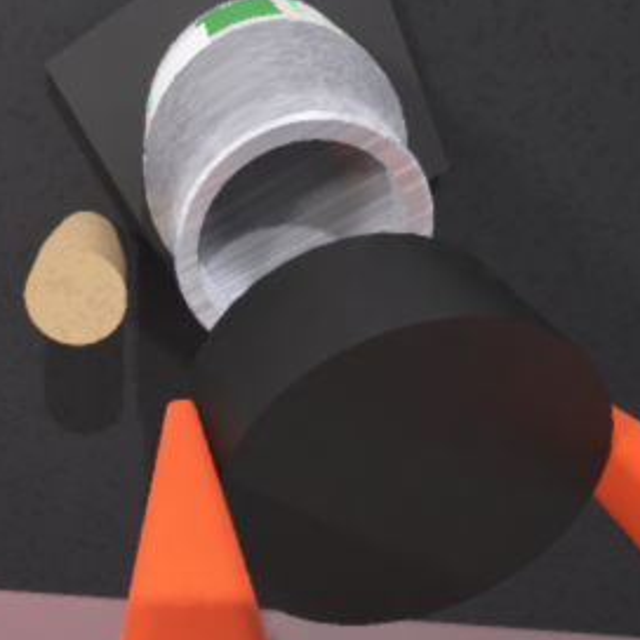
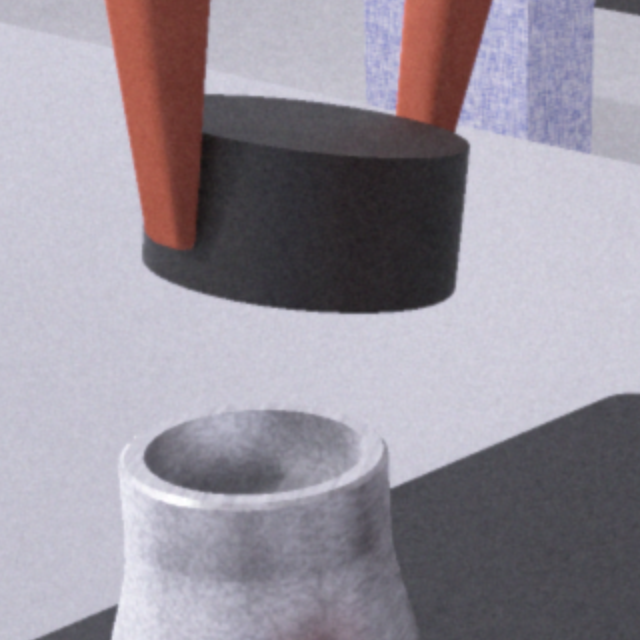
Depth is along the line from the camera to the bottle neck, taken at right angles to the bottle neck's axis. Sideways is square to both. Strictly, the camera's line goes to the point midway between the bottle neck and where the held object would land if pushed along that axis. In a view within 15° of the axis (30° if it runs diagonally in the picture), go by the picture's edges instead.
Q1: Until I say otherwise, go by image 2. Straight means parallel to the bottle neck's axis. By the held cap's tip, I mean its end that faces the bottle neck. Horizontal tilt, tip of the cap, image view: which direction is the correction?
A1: Right
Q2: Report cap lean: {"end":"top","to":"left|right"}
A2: {"end":"top","to":"right"}
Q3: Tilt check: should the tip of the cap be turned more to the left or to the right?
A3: right
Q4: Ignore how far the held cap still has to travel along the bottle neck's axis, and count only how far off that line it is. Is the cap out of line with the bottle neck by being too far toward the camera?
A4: Yes
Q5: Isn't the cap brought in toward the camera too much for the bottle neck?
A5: Yes
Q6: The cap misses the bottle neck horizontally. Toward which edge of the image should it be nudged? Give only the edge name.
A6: left
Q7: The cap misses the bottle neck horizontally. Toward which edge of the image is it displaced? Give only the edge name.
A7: right
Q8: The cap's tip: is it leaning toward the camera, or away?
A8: toward
